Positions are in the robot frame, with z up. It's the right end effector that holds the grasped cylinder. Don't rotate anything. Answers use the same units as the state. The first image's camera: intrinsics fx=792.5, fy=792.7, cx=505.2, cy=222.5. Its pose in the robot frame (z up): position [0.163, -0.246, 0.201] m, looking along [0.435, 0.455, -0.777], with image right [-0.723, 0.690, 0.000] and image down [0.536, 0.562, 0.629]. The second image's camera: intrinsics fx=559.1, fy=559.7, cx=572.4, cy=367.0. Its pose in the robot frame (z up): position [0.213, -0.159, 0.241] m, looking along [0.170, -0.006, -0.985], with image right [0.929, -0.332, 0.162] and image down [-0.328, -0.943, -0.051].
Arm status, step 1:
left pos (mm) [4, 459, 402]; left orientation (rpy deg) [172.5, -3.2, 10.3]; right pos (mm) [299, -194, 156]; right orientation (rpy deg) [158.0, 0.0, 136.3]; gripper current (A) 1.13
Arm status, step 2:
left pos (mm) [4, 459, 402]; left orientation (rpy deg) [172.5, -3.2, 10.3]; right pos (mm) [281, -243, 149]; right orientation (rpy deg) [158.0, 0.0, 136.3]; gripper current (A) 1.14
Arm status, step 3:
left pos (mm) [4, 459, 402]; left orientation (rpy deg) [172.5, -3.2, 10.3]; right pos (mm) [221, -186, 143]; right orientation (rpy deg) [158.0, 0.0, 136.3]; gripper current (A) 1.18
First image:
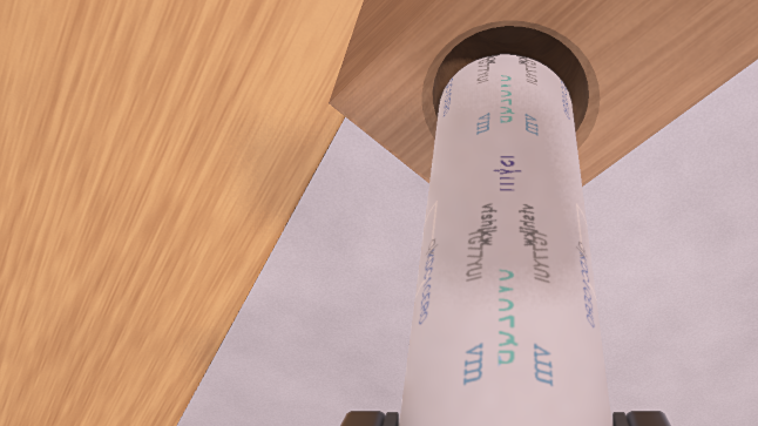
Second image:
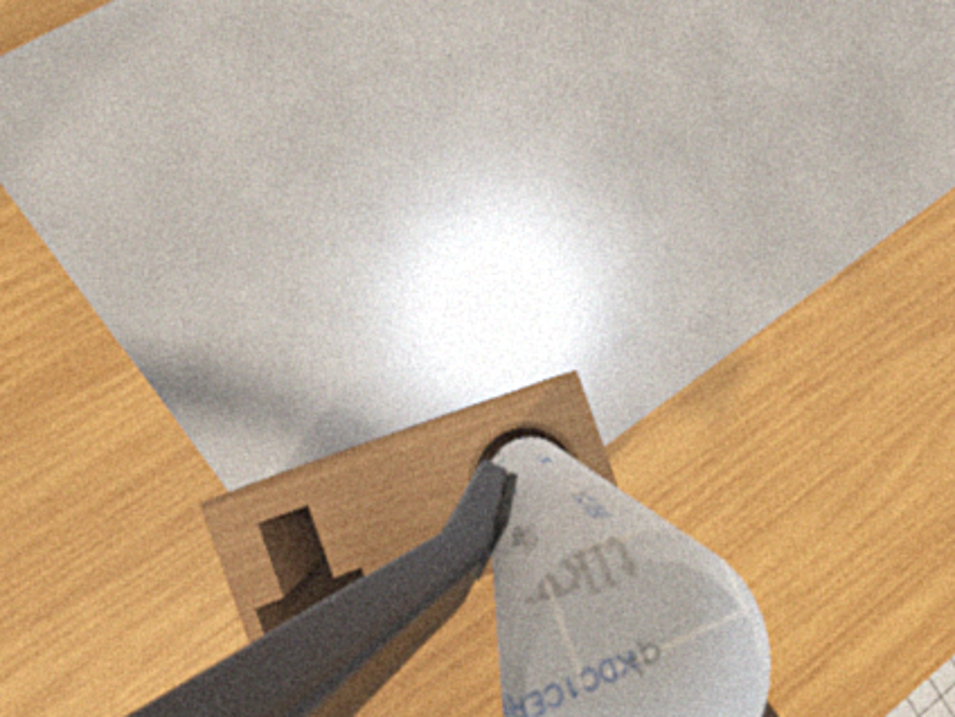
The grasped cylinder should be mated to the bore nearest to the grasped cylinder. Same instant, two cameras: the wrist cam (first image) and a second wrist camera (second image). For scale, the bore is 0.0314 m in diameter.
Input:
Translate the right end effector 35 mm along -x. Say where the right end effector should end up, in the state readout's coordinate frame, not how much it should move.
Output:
[186, -186, 143]

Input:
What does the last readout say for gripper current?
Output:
1.18 A
